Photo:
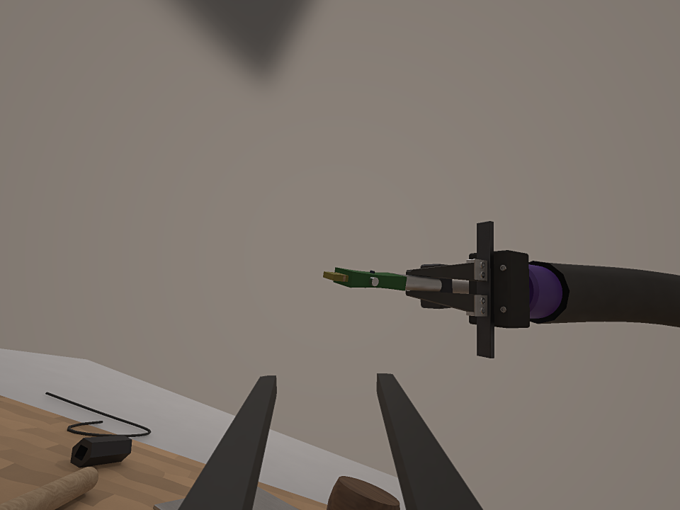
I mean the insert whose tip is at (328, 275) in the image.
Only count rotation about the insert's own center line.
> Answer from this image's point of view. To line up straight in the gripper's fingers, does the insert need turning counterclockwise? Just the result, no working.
yes
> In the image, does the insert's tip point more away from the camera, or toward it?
toward
